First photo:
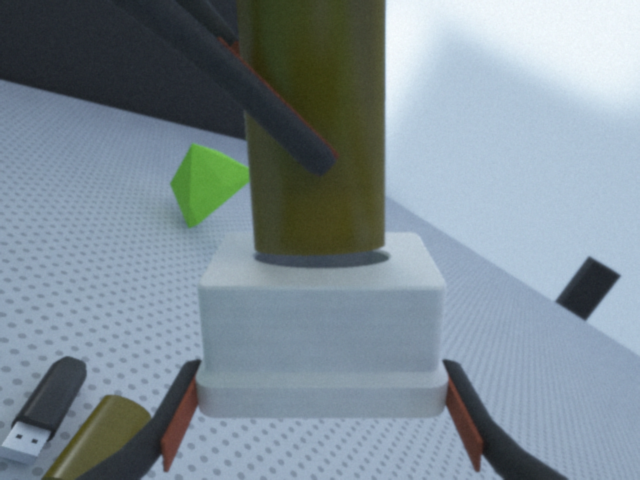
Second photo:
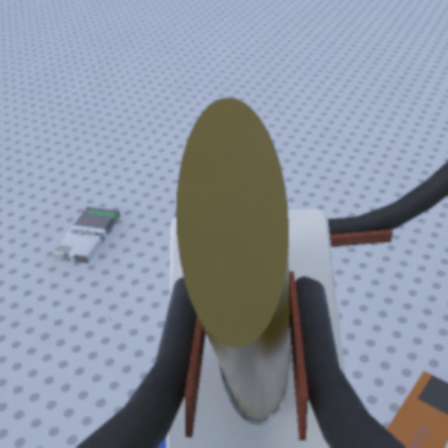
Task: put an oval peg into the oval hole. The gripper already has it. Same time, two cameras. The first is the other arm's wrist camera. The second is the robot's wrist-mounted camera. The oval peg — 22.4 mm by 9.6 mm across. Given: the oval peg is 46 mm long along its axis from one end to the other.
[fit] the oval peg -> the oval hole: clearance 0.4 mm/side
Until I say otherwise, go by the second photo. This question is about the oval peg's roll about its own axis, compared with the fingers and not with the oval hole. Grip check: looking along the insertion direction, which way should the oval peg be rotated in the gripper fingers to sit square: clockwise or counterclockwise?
Clockwise

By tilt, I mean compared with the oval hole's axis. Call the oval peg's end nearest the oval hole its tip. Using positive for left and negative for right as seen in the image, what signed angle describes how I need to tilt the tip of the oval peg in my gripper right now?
3°

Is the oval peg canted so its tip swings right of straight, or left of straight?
Right

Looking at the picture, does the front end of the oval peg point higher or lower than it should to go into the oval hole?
higher
